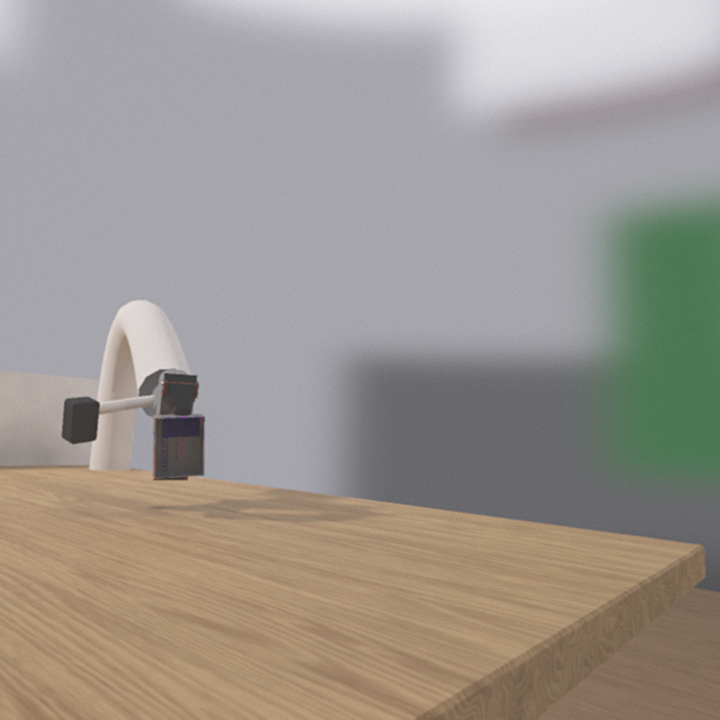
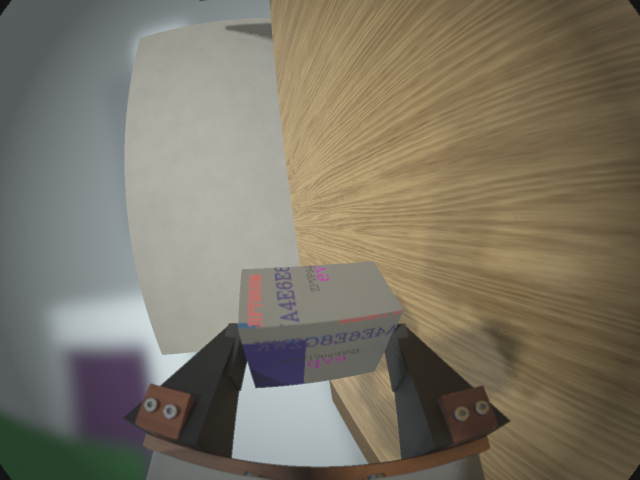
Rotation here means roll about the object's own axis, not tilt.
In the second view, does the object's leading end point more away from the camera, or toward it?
away
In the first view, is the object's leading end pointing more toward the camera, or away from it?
toward
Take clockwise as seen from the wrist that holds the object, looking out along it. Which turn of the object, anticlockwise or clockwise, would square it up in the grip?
anticlockwise
